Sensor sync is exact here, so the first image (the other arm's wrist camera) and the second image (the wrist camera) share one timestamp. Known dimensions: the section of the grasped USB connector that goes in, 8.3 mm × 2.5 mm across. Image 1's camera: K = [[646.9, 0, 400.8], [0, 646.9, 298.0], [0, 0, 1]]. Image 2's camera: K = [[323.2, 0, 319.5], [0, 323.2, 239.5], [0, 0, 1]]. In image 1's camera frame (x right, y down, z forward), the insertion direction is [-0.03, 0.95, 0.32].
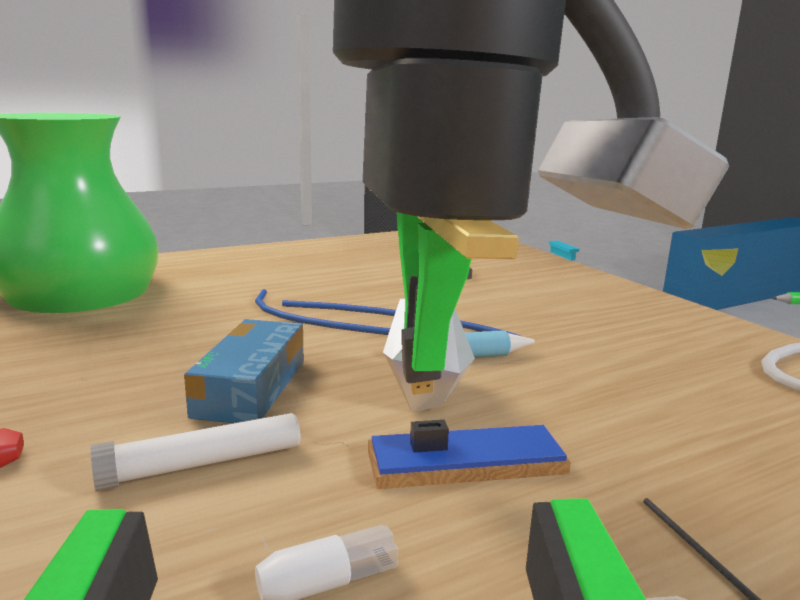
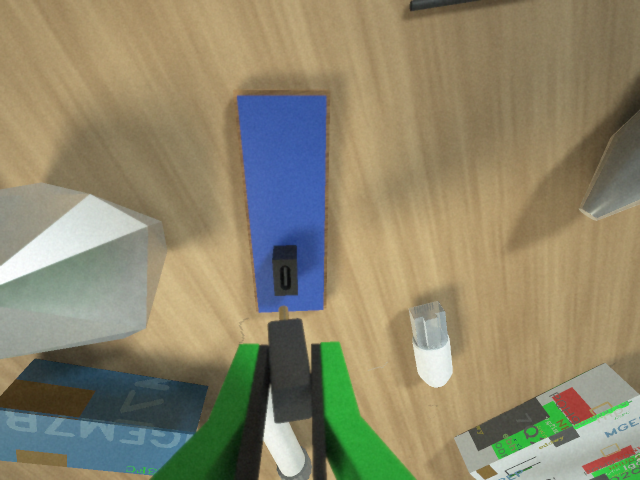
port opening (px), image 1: (429, 425)
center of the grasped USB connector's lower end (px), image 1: (422, 392)
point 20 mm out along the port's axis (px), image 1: (431, 376)
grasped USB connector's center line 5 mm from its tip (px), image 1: (422, 380)
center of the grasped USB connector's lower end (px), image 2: (283, 316)
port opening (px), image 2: (285, 278)
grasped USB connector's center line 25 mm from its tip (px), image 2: (292, 404)
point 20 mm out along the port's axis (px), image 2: (283, 322)
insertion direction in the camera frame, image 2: [-0.07, -0.45, 0.89]
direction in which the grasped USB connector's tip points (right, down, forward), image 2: [-0.17, -0.54, 0.83]
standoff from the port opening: 1.4 cm
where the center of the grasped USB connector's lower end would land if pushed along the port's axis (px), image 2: (284, 286)
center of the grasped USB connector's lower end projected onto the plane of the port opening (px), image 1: (421, 425)
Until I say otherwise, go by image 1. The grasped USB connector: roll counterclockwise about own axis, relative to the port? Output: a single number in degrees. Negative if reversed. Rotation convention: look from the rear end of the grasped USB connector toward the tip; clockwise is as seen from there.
0.0
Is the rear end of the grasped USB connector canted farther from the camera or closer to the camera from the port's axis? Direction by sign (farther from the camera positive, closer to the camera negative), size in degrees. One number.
-6.8
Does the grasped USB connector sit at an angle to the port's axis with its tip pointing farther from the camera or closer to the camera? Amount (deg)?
farther, 6.8°
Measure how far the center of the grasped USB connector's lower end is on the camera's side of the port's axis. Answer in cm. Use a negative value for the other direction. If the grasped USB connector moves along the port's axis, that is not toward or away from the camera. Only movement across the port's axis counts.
0.0
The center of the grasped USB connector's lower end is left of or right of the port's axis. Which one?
left
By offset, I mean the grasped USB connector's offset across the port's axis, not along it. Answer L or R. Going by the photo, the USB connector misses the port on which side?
L
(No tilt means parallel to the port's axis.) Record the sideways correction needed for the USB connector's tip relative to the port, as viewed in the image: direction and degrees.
Left, 4.4°
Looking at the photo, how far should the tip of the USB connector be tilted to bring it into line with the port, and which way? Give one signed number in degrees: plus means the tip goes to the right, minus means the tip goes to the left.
-4.4°
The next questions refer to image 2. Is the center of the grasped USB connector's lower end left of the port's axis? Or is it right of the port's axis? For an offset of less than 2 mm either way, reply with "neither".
neither
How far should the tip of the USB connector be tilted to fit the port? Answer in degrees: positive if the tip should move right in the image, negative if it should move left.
+6.0°
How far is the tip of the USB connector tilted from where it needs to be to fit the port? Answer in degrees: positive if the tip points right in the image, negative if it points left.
-6.0°
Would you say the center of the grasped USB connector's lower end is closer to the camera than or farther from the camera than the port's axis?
farther
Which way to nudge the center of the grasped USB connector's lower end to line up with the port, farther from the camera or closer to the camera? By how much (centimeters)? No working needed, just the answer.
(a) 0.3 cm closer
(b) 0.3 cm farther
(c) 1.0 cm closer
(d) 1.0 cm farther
a
